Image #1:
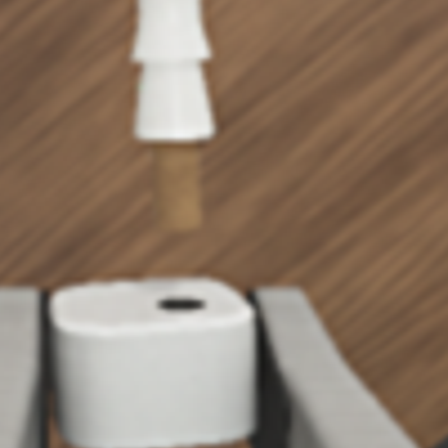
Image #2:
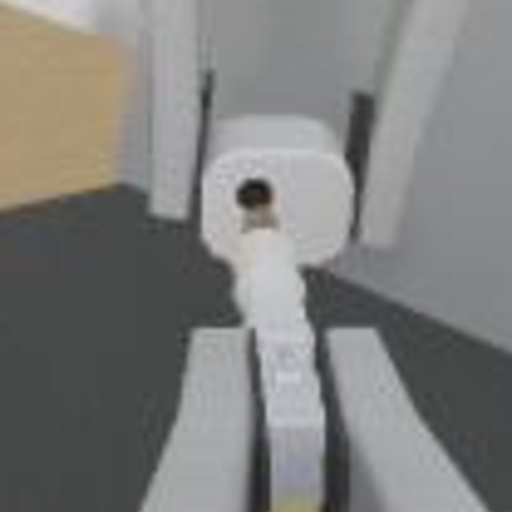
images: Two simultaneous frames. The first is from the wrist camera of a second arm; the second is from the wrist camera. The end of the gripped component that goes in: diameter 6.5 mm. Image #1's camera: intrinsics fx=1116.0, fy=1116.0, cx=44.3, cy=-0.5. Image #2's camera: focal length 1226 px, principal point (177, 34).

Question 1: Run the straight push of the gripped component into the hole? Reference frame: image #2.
Yes. It's lined up and straight, so guide it straight in.
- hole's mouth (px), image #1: (180, 304)
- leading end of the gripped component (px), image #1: (177, 225)
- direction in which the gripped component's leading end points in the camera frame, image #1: [0.04, 1.00, 0.00]
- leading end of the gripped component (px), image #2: (259, 223)
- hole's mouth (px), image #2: (255, 195)
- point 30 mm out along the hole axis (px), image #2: (267, 278)
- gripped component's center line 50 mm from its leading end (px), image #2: (283, 394)
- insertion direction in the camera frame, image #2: [0.00, -0.31, 0.95]
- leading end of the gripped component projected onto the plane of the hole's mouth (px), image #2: (255, 195)
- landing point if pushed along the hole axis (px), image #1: (180, 304)
